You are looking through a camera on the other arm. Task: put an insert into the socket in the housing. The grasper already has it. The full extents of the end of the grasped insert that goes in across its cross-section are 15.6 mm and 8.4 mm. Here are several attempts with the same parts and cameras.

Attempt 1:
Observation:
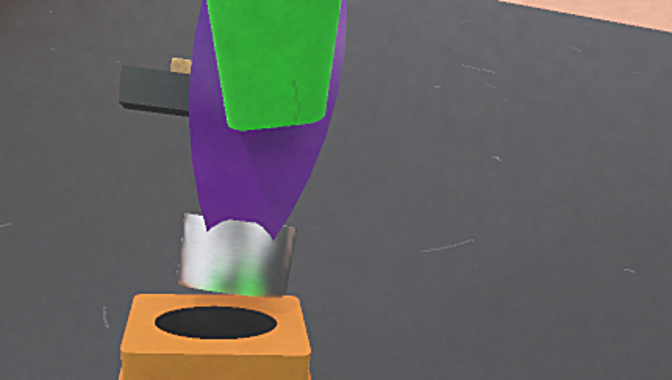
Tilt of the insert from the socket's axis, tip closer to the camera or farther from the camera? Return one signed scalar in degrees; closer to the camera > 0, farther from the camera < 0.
18.2
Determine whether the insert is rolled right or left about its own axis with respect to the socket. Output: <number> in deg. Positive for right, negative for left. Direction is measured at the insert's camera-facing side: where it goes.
0.0
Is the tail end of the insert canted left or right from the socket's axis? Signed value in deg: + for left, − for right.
-6.6
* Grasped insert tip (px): (231, 290)
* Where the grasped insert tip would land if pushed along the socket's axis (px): (230, 309)

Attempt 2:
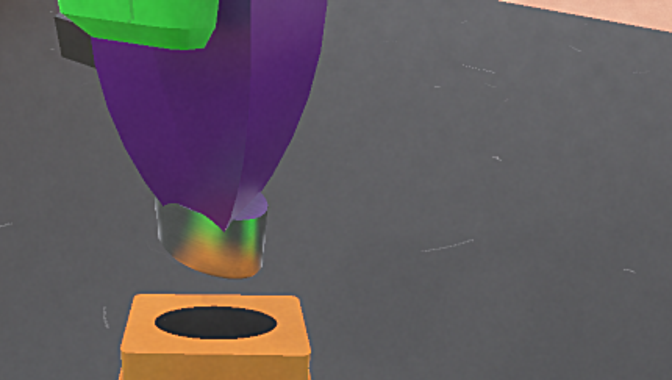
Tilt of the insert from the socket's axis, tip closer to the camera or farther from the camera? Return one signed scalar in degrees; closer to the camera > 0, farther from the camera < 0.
-20.3
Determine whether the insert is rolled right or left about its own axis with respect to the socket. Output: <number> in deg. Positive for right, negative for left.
-32.7
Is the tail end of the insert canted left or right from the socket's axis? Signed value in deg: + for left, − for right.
0.6
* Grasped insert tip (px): (209, 251)
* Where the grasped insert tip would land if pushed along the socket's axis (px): (208, 317)

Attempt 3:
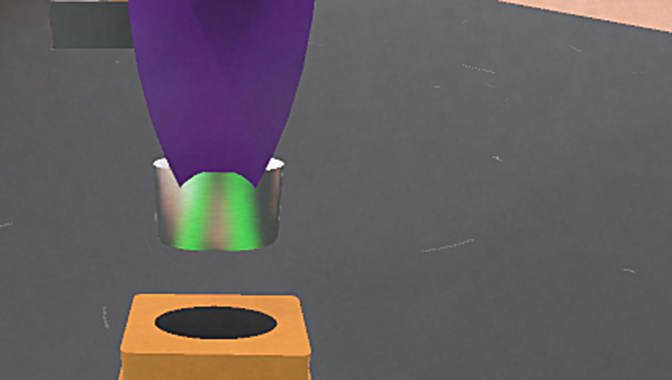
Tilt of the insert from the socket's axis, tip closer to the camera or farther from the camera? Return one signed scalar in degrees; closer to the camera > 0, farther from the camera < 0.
0.0
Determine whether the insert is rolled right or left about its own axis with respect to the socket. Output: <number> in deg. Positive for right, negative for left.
0.0
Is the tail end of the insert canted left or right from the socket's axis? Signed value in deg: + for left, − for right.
0.0
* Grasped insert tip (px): (216, 239)
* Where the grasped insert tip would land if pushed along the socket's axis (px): (215, 322)

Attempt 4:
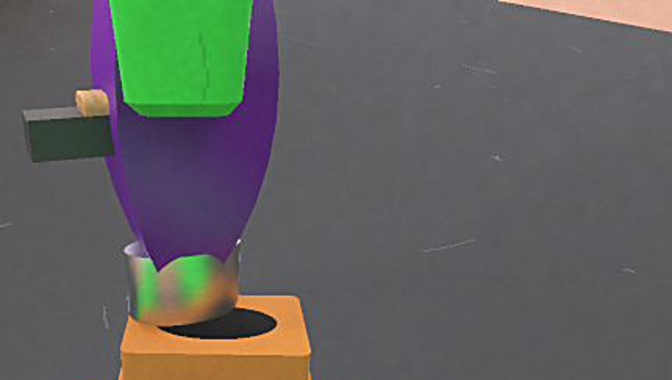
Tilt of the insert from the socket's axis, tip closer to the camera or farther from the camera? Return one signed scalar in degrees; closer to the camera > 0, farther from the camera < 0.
-0.4
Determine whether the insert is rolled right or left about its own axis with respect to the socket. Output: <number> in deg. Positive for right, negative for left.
20.2
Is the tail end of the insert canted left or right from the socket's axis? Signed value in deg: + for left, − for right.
0.1
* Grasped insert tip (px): (184, 310)
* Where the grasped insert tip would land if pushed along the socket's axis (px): (184, 320)

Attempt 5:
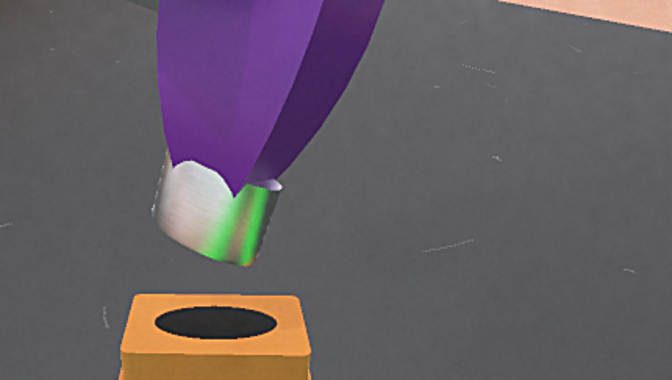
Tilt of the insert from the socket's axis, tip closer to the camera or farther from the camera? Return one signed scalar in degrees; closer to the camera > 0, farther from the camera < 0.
-0.5
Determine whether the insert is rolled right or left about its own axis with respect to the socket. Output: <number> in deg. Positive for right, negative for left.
-34.1
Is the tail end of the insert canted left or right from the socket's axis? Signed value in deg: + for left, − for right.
-15.3
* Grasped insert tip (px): (201, 239)
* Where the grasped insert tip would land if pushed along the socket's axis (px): (201, 329)

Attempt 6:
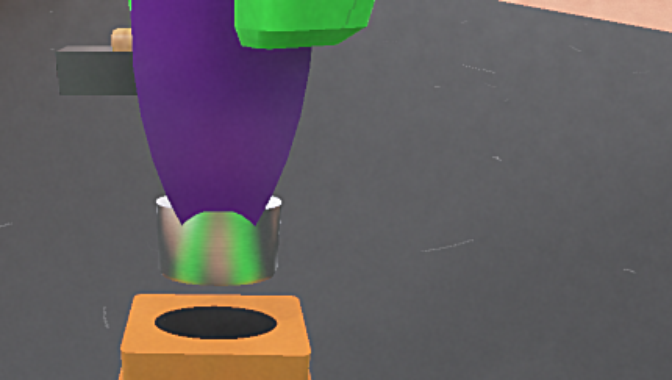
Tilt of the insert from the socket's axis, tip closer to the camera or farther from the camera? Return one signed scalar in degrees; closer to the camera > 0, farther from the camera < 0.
0.1
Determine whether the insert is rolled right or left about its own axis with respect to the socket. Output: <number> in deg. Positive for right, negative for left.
0.0
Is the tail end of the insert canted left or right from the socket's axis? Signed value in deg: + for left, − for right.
0.0
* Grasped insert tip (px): (217, 273)
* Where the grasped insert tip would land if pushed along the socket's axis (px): (216, 322)

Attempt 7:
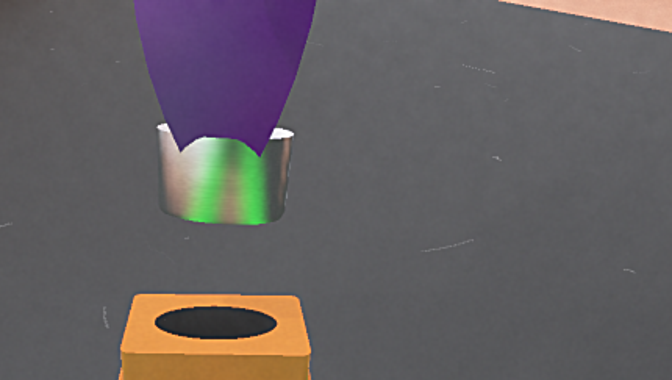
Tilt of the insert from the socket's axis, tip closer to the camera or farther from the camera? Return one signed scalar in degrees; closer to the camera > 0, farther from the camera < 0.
-0.1
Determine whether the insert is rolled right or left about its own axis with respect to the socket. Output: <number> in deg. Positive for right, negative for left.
-7.4
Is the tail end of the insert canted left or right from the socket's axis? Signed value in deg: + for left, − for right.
-1.7
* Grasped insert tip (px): (220, 212)
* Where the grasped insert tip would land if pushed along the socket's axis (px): (218, 328)

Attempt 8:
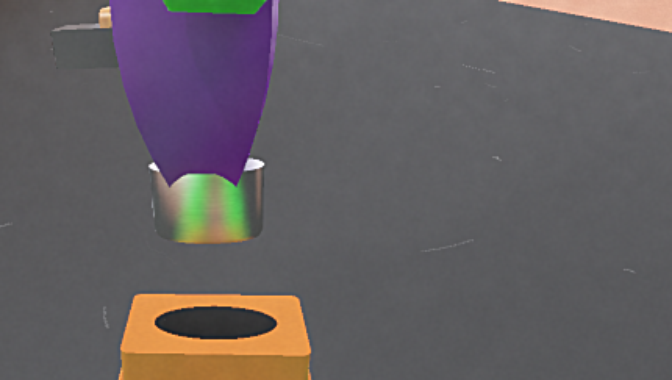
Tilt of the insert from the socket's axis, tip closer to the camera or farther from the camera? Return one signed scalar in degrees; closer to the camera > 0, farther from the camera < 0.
-1.4
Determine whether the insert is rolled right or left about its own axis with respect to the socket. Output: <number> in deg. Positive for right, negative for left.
-7.1
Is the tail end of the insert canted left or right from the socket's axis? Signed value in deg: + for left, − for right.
2.7
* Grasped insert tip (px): (208, 232)
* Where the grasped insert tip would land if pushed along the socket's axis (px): (207, 293)
